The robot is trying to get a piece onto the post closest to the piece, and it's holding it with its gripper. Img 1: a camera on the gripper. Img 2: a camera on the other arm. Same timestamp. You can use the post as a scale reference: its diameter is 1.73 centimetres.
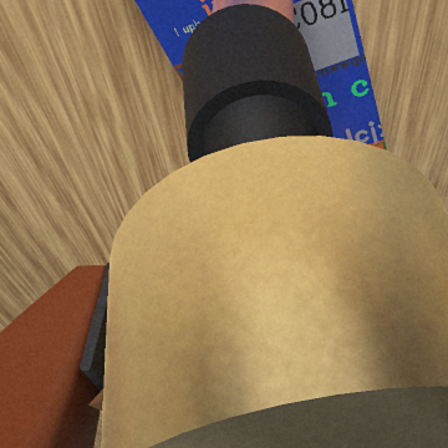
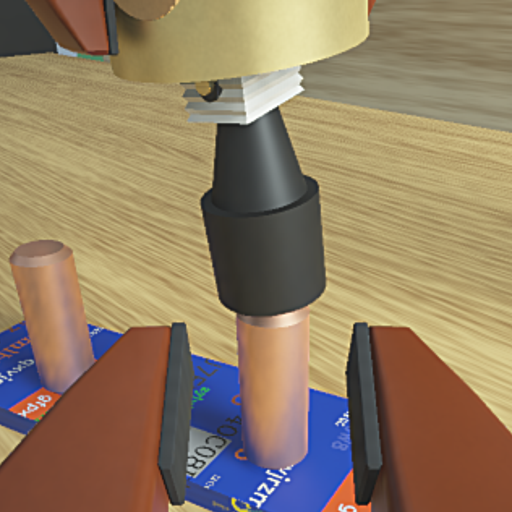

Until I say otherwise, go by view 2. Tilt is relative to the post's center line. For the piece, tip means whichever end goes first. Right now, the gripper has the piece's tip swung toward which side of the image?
Right
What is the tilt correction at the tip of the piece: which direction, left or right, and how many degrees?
Left, 6.0°
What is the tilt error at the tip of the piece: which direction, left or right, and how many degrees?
Right, 6.0°
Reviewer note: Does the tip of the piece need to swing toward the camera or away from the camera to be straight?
The tip needs to swing 3.8° toward the camera.
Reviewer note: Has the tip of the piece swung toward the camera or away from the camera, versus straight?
The tip has swung 3.8° away from the camera.
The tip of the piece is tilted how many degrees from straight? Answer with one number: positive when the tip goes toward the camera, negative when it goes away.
-3.8°
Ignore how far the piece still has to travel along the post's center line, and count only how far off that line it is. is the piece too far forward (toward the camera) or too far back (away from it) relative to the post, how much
too far back, 1.8 mm
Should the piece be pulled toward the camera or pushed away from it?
pulled
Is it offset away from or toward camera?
Away
